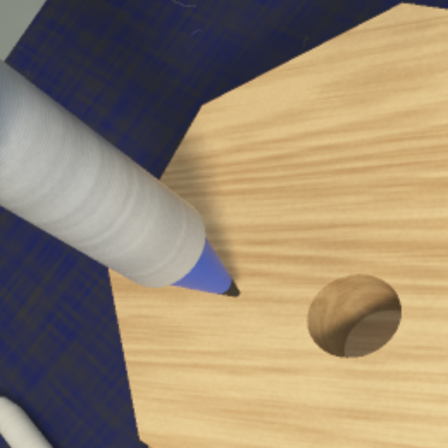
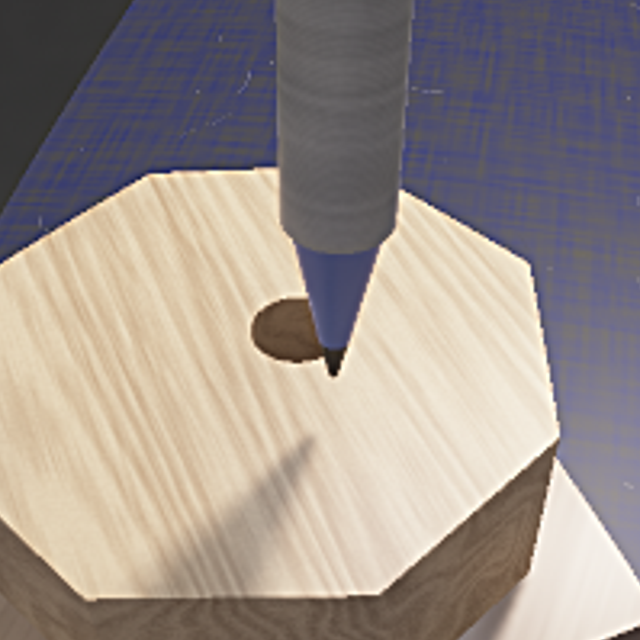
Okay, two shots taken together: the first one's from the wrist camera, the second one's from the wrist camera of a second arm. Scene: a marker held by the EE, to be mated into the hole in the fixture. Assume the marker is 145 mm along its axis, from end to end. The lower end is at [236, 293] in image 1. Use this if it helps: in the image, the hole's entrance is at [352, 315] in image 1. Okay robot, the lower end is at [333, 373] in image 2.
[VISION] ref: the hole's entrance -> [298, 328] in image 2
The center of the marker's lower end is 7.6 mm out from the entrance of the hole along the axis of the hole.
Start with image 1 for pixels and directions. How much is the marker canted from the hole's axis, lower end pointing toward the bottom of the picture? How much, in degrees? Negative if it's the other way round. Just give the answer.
-1
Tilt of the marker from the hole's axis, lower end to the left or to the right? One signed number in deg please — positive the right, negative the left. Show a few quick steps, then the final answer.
Lower end at [236, 293]
50 mm back along its center line: [94, 199]
If it were straight, that would be at [100, 190]
The difference has a component of 7.6 px to the left
At about 6.44 px/mm, that's 7.6 / 6.44 = 1.2 mm
Its top leans asin(1.2 / 50) = 1° that way, so its lower end points to the right
Answer: 1
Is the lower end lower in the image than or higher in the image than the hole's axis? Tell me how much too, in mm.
7.0 mm higher
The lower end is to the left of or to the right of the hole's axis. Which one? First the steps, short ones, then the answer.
Lower end at [236, 293], hole at [352, 315]
Gap along the axis ≈ 7.6 mm
Pushed straight in, it lands at [251, 305]
Its miss has a component of 98.0 px to the left
Scale that way ≈ 5.72 px/mm
Offset = 98.0 / 5.72 = 17.1 mm
Answer: left
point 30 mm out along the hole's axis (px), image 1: [293, 260]
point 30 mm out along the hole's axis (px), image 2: [291, 179]
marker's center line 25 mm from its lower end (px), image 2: [337, 242]
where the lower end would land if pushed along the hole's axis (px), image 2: [334, 408]
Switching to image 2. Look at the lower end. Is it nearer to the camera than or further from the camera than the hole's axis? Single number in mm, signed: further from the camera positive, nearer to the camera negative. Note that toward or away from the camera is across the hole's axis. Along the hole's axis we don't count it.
-17.8
